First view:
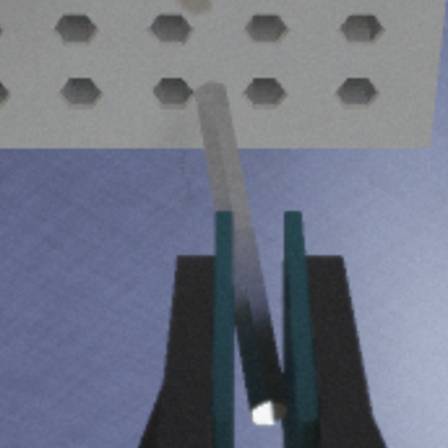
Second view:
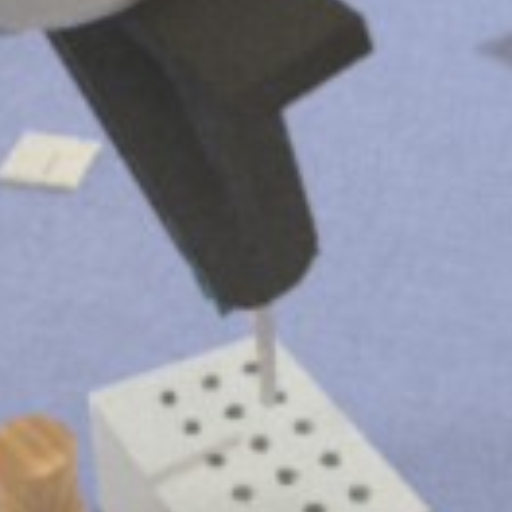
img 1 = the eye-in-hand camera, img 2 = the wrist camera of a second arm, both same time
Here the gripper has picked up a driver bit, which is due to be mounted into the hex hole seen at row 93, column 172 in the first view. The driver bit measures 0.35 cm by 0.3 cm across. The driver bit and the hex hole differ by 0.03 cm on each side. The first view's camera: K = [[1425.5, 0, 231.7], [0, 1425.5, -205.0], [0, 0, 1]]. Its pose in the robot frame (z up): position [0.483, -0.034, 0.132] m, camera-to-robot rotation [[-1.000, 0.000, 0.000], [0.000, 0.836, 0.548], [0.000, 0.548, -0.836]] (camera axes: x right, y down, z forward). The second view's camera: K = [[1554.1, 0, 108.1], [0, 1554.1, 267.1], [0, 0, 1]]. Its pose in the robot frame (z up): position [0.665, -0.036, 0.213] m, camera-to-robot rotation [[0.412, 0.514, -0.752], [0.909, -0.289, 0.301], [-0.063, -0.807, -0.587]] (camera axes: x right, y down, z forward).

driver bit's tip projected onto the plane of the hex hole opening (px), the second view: (269, 422)
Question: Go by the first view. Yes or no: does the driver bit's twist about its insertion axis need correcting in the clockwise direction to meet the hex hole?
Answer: No
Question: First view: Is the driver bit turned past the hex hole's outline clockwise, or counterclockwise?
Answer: clockwise
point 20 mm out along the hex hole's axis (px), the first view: (164, 257)
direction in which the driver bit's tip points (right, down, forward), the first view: [-0.15, -0.56, 0.81]
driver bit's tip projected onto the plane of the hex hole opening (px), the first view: (211, 60)
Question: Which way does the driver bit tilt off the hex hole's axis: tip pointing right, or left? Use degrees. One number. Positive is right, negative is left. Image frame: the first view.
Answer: -8.6
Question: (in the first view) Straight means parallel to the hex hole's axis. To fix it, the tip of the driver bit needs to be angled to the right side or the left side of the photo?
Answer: It needs to be angled to the right side.
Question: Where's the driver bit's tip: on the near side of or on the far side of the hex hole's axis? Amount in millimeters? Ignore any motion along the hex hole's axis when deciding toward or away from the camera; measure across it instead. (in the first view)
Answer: 4.7 mm to the near side
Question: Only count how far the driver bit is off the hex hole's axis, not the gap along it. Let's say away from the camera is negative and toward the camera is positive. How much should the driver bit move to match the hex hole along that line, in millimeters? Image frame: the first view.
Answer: -4.7 mm
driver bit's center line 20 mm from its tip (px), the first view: (242, 265)
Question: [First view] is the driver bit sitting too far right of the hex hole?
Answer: yes
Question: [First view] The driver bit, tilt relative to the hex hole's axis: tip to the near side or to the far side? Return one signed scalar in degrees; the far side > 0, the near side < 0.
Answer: -1.2
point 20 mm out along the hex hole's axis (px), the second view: (304, 337)
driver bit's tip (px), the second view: (269, 403)
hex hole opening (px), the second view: (303, 426)
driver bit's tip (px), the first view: (210, 92)
